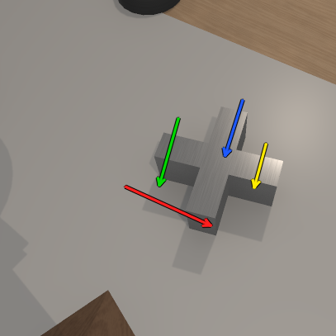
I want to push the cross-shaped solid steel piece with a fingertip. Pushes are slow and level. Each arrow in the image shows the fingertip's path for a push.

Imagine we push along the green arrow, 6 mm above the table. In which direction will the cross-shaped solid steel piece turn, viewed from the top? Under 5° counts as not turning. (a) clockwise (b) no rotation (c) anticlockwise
c
